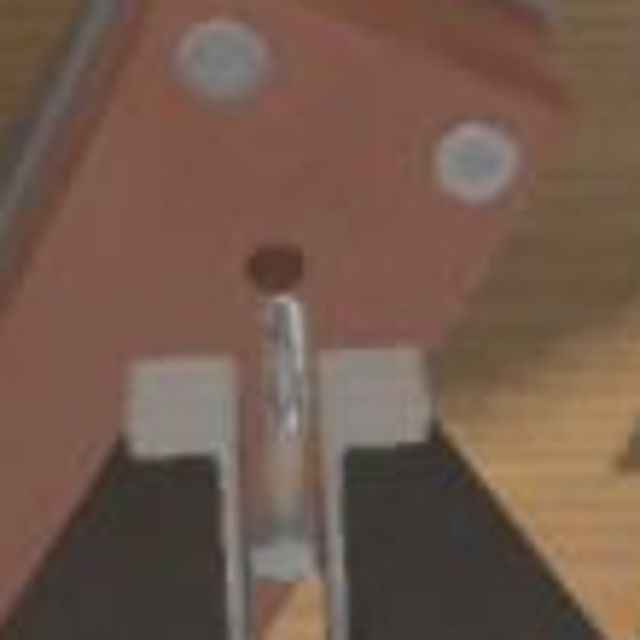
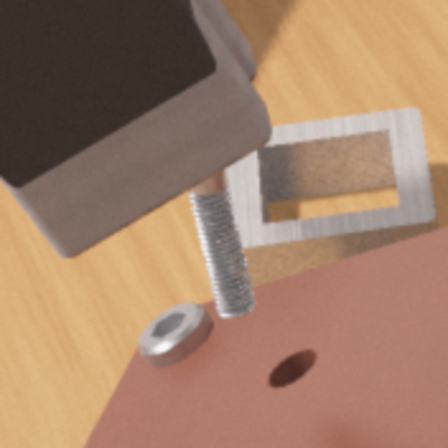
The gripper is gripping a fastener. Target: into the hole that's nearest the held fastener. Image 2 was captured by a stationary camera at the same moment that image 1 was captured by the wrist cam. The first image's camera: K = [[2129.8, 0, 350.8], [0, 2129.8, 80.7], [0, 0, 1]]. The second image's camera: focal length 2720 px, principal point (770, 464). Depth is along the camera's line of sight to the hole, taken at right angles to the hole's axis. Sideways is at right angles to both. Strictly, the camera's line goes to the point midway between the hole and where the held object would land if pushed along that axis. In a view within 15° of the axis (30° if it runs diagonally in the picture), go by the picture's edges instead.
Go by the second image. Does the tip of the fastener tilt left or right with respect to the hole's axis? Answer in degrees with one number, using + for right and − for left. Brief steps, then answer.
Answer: Tip at (237, 308)
10 mm back along its center line: (209, 193)
If it were straight, that would be at (163, 208)
The difference has a component of 46.9 px right
At about 13.64 px/mm, that's 46.9 / 13.64 = 3.4 mm
Its back end leans asin(3.4 / 10) = 20° that way, so its tip points left
=> -20
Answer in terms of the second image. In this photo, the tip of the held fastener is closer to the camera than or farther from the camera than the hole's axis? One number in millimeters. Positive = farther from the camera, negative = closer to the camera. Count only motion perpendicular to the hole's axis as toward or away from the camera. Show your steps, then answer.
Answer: The second image: tip at (237, 308), hole at (292, 368)
The first image: tip at (283, 307), hole at (275, 267)
Let g be the gap along the axis, d the offset away from the second image's camera, and s the offset to the right in the second image
s ≈ -0.7 mm
In the second image it looks 6.1 mm out along the axis: 0.9 g + 0.44 d = 6.1
In the first image it looks 0.4 mm across the axis (right is positive): 0.98 d + 0.18 s = 0.4
Solving: g = 6.5 mm, d = 0.5 mm
=> 0.5
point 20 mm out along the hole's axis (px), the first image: (283, 433)
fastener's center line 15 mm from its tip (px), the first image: (283, 494)
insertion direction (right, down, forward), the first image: [-0.06, -0.46, 0.89]
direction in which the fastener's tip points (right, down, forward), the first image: [-0.02, -0.75, 0.67]
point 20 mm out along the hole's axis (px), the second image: (145, 168)
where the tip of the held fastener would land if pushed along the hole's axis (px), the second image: (283, 371)
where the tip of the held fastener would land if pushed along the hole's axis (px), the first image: (280, 258)
